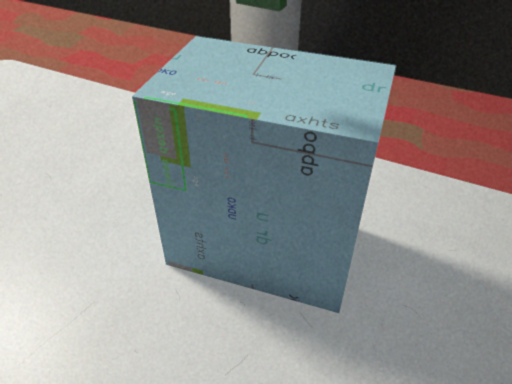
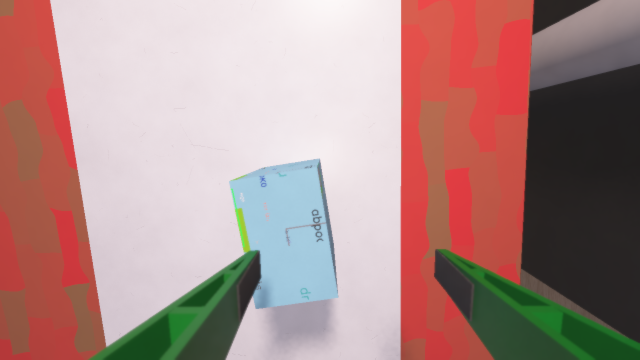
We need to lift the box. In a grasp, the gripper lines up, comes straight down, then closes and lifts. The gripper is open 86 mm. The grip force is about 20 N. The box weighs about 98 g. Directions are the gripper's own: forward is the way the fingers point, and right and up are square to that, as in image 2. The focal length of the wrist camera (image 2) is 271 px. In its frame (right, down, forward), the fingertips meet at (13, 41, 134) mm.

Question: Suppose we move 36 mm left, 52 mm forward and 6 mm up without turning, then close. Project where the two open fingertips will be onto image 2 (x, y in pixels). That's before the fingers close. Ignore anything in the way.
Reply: (225, 222) and (350, 220)

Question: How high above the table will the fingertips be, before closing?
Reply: 67 mm

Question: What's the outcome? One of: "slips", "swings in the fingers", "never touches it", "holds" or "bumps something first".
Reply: holds
